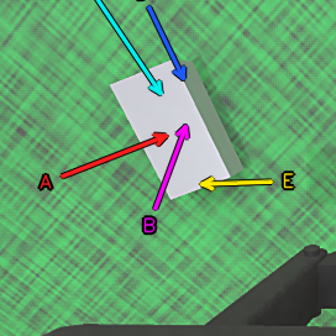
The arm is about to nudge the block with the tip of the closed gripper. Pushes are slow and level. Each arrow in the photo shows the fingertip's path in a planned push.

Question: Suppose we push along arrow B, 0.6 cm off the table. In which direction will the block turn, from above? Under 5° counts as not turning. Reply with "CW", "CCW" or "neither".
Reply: CCW
